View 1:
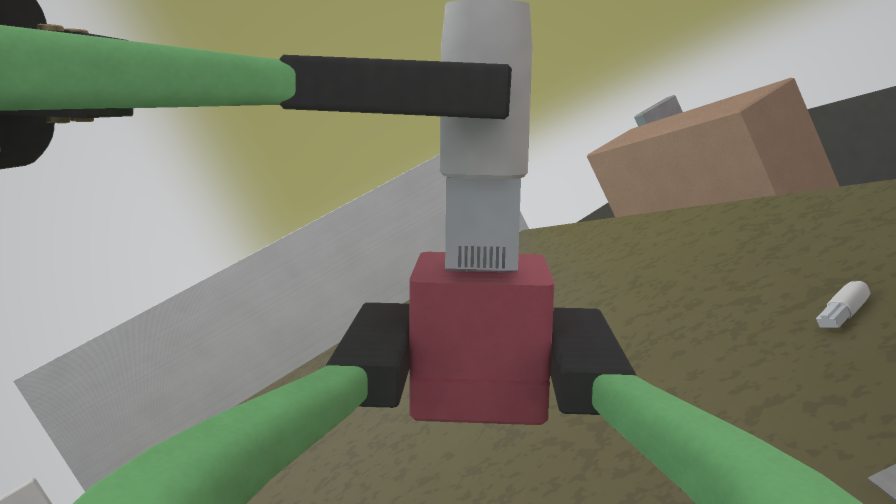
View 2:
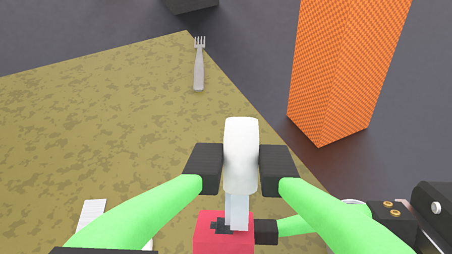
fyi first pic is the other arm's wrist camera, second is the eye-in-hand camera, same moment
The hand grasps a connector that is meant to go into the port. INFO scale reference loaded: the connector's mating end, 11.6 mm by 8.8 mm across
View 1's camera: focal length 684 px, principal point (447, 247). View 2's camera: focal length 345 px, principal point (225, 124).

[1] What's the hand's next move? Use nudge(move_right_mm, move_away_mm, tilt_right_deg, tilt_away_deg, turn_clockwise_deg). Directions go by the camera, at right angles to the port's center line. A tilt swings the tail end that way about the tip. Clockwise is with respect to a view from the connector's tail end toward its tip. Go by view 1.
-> nudge(0.1, 5.6, 0, 0, 0)
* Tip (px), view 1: (481, 266)
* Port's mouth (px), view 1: (481, 266)
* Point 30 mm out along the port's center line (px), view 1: (485, 88)
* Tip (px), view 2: (239, 222)
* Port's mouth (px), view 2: (224, 225)
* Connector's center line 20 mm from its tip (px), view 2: (240, 174)
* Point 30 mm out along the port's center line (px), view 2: (225, 152)
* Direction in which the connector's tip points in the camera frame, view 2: [-0.01, 0.96, 0.26]
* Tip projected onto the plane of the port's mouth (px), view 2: (239, 226)
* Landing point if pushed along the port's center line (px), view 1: (481, 275)
